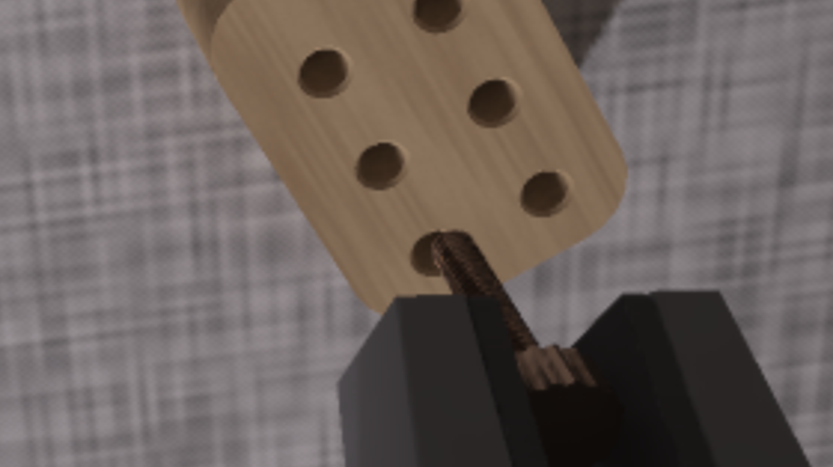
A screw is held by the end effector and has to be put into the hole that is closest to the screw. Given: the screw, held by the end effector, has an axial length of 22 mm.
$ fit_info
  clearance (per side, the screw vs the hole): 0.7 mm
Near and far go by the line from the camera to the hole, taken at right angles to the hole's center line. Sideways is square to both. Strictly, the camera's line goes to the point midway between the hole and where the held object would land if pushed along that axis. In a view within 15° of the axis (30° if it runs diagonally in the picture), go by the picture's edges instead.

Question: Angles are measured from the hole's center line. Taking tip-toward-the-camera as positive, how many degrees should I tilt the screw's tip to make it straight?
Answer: -2 degrees

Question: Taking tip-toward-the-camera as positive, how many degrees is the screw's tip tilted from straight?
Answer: 2 degrees

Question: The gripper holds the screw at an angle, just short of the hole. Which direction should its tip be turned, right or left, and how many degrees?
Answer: Left, 3 degrees
